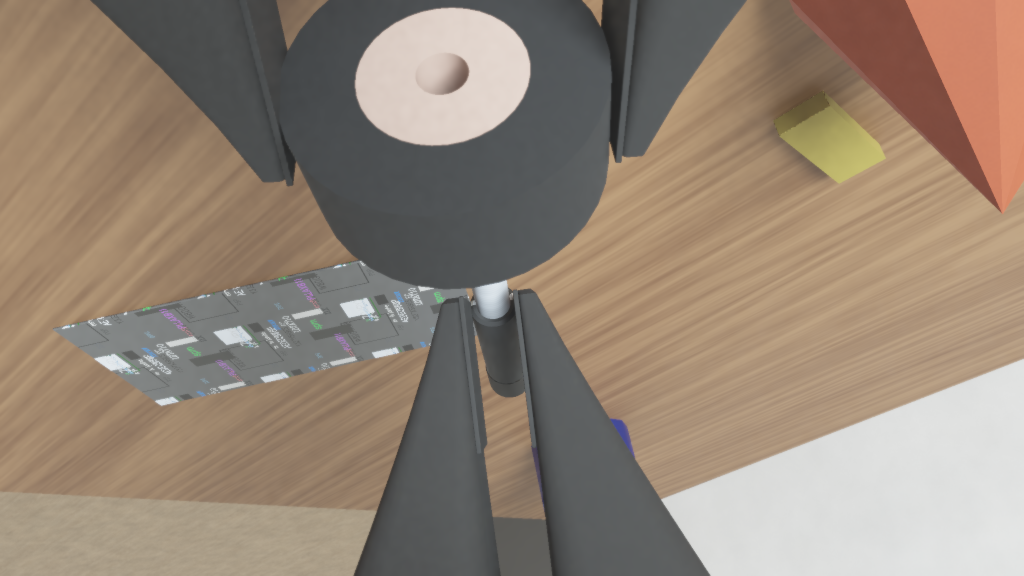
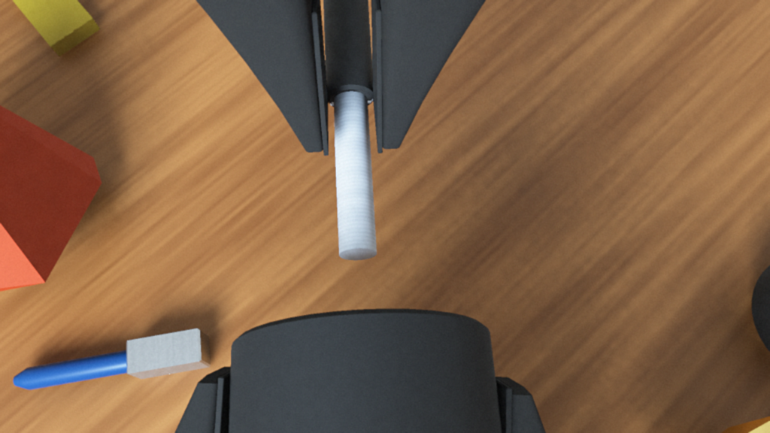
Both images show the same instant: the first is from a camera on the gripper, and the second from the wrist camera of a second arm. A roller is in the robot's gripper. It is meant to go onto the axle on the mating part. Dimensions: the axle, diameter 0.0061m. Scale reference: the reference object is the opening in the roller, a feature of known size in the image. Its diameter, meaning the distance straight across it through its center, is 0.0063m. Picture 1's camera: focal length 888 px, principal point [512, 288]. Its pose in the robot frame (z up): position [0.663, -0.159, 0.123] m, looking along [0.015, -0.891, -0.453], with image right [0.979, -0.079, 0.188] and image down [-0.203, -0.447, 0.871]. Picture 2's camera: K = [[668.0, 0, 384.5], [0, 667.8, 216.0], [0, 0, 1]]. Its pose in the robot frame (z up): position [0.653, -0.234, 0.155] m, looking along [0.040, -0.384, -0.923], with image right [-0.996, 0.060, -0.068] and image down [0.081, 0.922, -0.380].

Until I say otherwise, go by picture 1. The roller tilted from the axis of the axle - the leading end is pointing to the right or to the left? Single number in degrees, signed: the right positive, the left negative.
0
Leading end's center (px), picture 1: [462, 162]
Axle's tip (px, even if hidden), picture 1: [473, 216]
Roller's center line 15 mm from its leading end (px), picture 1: [445, 88]
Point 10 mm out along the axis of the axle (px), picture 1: [465, 178]
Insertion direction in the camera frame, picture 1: [0.08, 0.46, 0.88]
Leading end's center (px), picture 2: [361, 338]
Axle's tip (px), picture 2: [358, 254]
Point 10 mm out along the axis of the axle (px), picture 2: [360, 315]
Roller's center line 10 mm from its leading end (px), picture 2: [364, 405]
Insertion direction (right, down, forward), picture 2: [-0.06, -0.93, 0.37]
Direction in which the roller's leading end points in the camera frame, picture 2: [-0.06, -0.93, 0.37]
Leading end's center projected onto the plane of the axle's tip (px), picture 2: [357, 254]
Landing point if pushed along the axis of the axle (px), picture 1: [474, 216]
